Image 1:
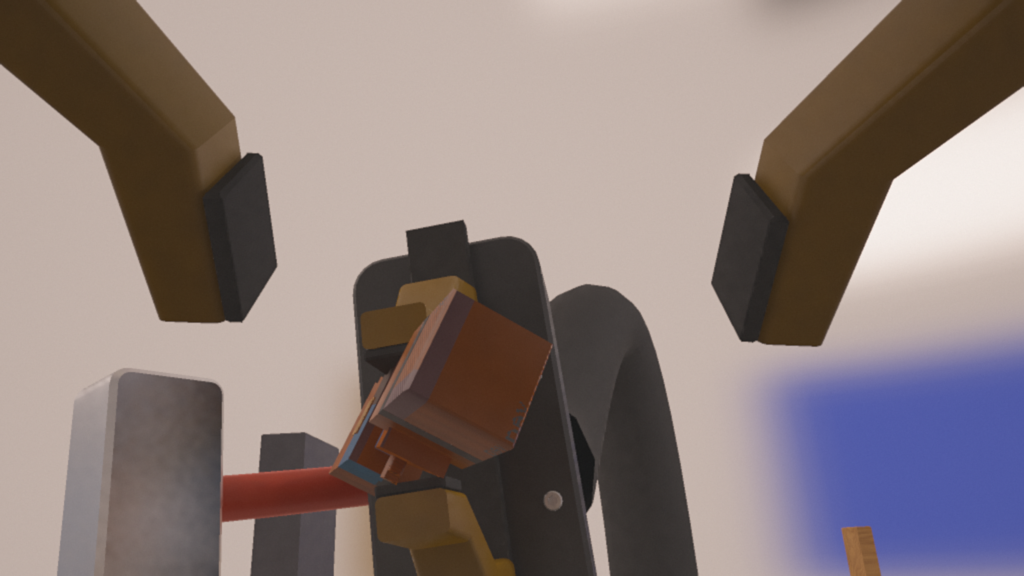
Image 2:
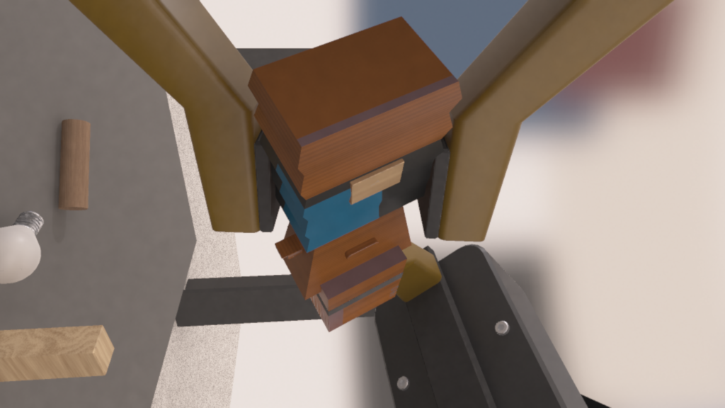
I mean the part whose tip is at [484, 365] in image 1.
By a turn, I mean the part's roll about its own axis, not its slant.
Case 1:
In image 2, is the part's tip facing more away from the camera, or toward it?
Away
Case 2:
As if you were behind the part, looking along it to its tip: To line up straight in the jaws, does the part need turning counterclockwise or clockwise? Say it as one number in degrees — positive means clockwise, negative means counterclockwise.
31
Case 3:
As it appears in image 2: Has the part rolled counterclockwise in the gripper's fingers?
Yes
